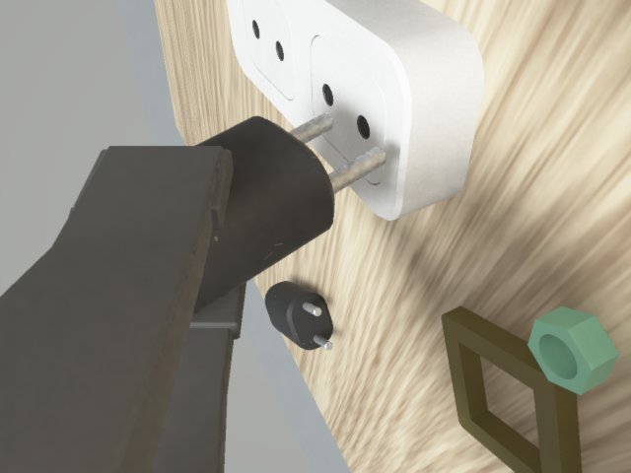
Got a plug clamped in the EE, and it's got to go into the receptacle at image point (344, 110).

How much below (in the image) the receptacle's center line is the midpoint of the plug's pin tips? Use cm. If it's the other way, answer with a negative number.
0.69
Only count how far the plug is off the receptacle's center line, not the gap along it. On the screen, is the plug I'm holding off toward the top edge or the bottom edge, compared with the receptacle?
bottom
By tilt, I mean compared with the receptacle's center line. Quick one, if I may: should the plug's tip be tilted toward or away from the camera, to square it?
Toward
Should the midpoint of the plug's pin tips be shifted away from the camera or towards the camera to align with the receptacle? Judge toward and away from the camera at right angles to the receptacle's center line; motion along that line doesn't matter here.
away
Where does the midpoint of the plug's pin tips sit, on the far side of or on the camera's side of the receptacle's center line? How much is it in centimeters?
1.73 cm to the camera's side
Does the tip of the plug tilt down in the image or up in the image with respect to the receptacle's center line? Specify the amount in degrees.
9.4° up
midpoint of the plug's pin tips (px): (353, 136)
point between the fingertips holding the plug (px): (181, 220)
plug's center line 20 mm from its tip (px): (286, 175)
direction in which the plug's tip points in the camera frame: [0.78, -0.50, 0.37]
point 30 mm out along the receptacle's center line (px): (241, 142)
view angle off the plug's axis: 59.6°
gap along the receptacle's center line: 0.79 cm
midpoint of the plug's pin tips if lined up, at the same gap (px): (318, 118)
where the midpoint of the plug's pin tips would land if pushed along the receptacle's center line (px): (382, 127)
